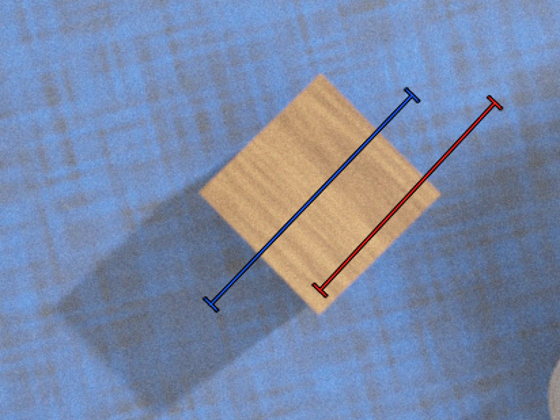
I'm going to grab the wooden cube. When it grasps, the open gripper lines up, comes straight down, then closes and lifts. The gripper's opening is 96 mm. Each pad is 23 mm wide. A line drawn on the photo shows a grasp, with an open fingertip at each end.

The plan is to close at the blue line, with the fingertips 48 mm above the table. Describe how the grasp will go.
It's held firmly, and lifts cleanly.
